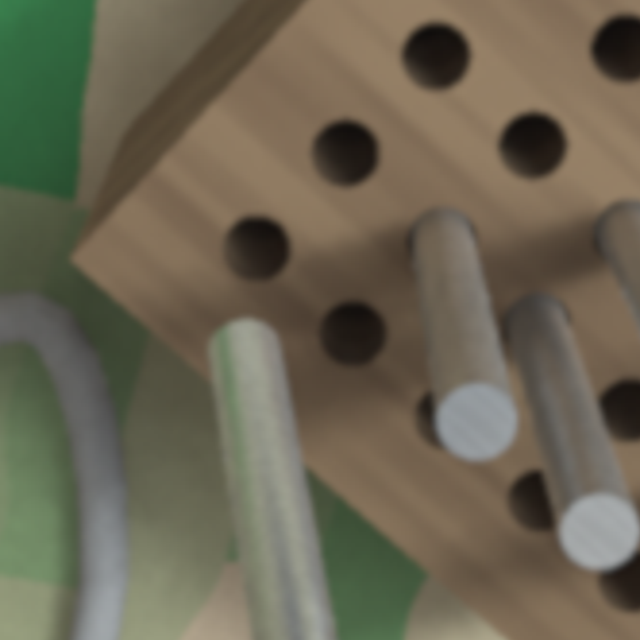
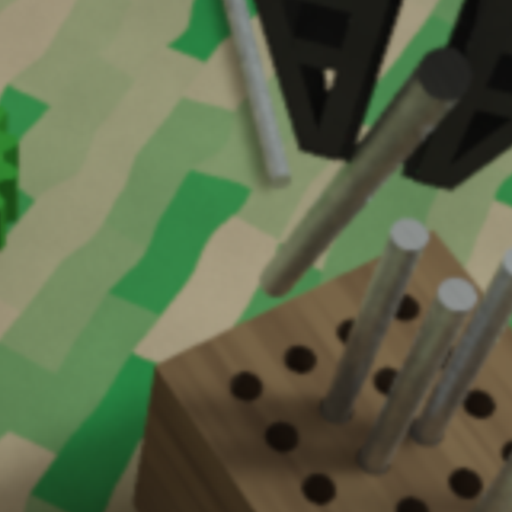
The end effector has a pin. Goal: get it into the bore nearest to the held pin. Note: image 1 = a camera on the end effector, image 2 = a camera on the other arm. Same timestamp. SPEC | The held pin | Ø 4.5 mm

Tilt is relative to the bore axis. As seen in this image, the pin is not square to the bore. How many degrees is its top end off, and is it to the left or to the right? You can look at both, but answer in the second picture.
7 degrees, to the right

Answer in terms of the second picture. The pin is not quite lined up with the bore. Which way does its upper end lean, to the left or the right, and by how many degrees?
To the right, 7°

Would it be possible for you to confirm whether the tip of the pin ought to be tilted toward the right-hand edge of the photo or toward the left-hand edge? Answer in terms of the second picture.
It ought to be tilted toward the right-hand edge.

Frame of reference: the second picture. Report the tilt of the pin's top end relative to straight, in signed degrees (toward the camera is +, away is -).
+19°

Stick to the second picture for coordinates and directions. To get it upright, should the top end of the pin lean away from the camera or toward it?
away

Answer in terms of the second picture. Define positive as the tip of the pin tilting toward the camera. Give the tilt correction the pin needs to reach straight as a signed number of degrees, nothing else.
19
